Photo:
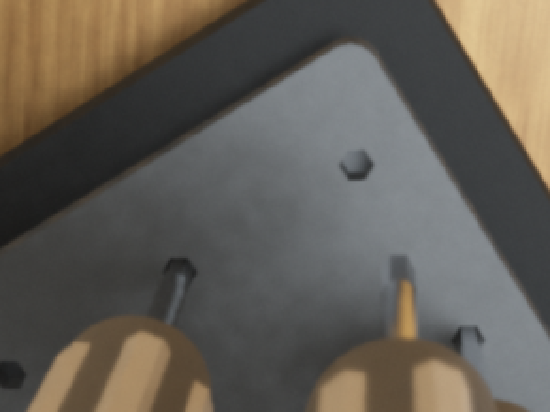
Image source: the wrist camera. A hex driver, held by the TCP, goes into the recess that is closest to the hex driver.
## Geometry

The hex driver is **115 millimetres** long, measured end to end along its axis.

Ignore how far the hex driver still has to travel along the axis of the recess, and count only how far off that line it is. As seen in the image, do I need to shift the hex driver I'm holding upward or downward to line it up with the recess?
upward
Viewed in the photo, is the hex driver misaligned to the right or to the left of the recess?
Right
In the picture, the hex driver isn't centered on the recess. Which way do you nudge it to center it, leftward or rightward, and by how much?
Leftward, 4.8 mm
